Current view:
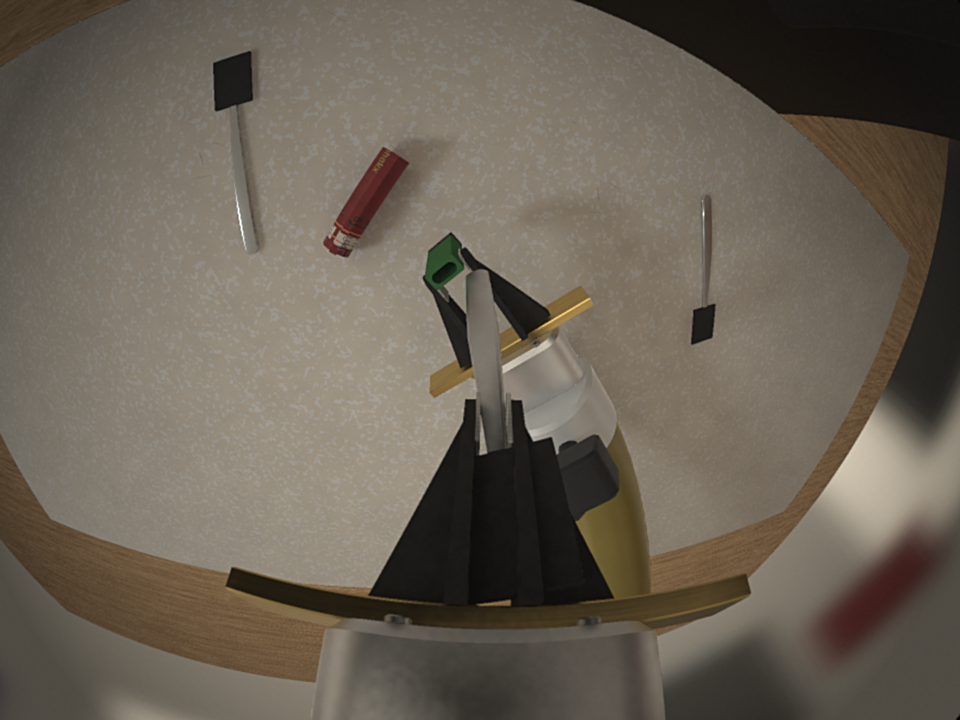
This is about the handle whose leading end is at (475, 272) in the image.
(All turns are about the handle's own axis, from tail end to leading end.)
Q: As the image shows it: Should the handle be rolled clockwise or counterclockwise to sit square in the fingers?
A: Clockwise
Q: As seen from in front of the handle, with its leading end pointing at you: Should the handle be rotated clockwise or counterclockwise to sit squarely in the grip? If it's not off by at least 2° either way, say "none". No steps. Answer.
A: Counterclockwise
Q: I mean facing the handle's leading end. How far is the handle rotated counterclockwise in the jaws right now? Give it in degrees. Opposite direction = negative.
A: -18
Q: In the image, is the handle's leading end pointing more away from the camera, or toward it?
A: Away
